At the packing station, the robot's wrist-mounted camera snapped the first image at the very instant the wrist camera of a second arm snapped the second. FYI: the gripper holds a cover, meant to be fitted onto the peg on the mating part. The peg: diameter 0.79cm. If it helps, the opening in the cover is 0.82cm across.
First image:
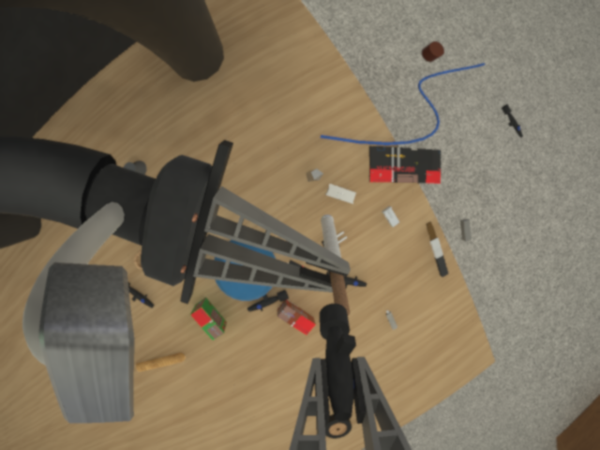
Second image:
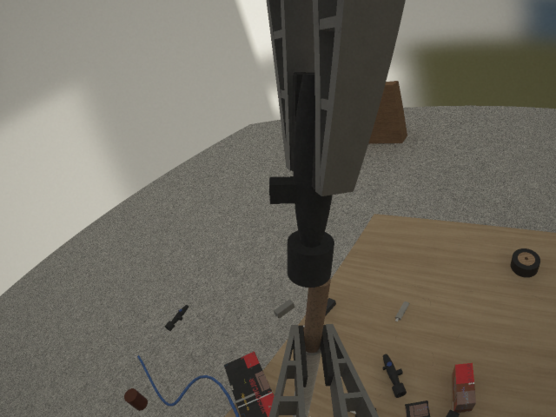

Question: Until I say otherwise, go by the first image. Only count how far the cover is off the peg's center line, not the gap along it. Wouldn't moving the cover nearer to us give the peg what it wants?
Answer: No
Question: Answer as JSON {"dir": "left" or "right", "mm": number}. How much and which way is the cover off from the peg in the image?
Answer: {"dir": "left", "mm": 4.9}
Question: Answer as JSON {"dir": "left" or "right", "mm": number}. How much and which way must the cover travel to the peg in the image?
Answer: {"dir": "right", "mm": 4.9}
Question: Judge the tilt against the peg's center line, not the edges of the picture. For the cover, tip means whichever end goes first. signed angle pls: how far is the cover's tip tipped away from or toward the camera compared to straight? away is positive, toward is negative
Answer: +2°
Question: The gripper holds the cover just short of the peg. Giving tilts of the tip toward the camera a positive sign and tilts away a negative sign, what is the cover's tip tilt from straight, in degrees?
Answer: -2°
